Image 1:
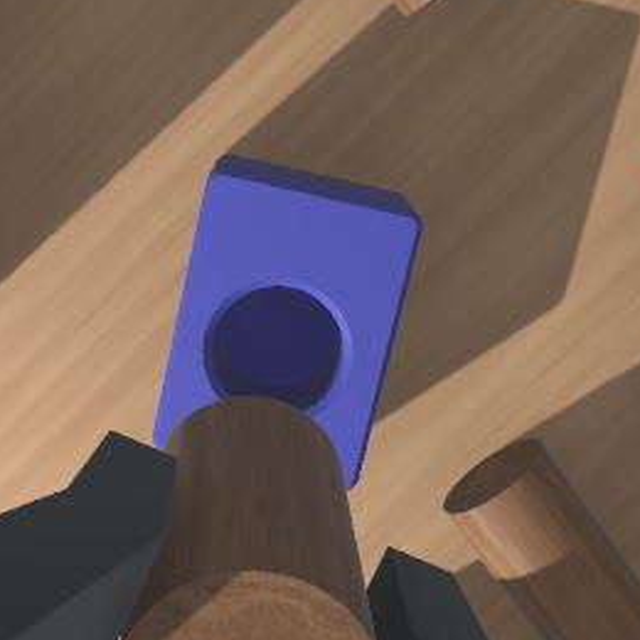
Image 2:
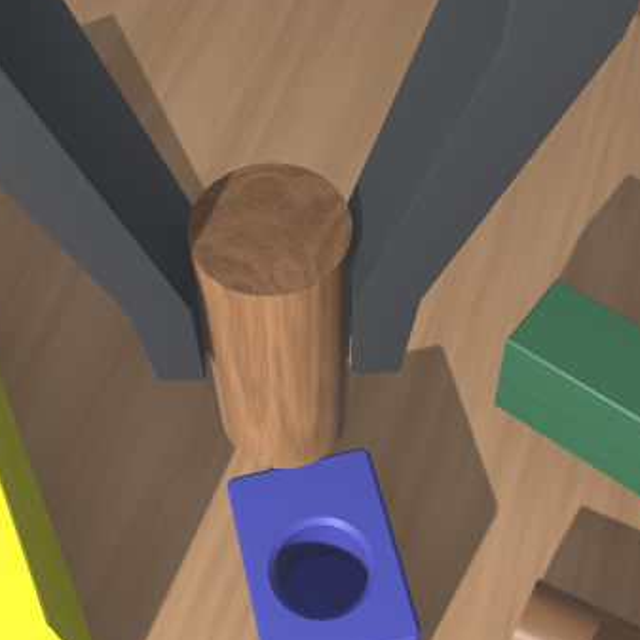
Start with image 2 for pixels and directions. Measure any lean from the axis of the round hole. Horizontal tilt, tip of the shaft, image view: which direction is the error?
Left
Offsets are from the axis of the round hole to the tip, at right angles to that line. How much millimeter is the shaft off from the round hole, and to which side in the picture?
3.4 mm to the left
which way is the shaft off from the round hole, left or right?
left
